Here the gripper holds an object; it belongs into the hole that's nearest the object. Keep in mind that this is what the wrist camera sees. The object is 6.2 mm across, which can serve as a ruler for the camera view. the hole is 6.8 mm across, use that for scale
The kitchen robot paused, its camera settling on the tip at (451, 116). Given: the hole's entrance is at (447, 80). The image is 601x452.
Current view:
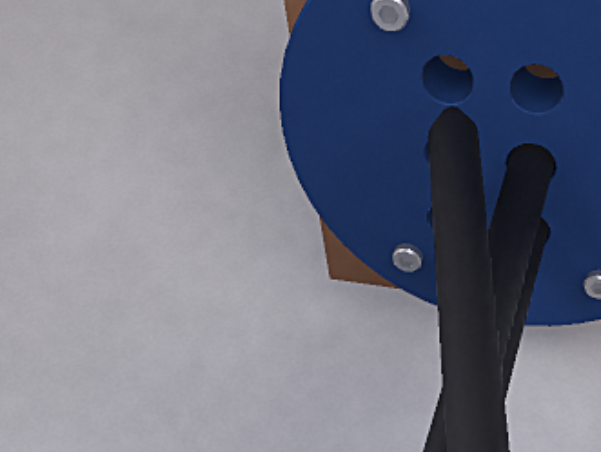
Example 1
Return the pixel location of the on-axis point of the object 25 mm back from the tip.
(462, 259)

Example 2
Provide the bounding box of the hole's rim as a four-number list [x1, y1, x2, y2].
[422, 56, 472, 104]

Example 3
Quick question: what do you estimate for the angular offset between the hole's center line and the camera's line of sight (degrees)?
37

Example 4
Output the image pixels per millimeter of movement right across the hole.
7.8

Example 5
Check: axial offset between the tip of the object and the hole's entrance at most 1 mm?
no

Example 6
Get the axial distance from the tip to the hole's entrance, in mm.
8

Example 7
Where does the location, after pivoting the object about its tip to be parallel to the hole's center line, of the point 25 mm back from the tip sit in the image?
(402, 257)

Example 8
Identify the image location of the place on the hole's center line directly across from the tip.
(433, 118)

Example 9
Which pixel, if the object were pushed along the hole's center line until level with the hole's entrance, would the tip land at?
(464, 79)

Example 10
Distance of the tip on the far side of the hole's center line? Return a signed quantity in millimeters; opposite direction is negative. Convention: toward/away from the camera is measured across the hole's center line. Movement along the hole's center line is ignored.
-1

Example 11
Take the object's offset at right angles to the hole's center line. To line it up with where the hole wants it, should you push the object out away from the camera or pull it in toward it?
Push out

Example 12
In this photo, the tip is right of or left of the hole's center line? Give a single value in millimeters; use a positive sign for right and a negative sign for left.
2

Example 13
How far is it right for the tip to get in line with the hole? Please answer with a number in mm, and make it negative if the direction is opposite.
-2

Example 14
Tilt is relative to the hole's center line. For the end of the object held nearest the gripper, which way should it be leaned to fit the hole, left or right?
left

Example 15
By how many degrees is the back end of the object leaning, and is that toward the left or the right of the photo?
15°, toward the right.

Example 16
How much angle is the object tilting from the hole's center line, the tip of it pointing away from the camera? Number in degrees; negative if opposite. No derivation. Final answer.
5

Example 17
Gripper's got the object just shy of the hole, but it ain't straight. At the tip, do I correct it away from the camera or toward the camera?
Toward
